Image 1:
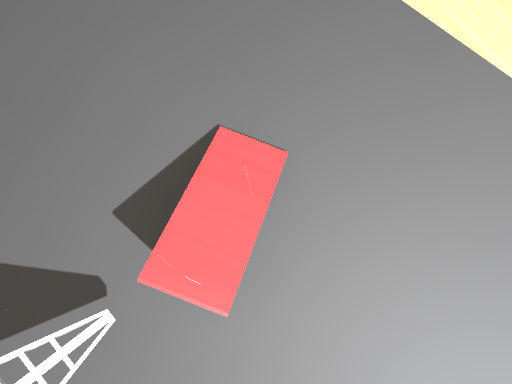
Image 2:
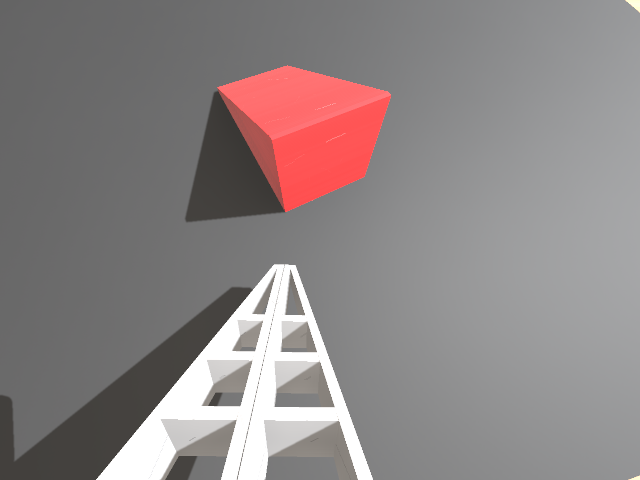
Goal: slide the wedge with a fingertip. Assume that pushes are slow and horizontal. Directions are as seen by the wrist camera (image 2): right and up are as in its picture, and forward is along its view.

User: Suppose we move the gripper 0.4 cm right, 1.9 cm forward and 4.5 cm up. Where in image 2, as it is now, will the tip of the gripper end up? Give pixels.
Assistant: (299, 167)

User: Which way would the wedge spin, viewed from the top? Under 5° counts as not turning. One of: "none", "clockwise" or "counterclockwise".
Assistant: none
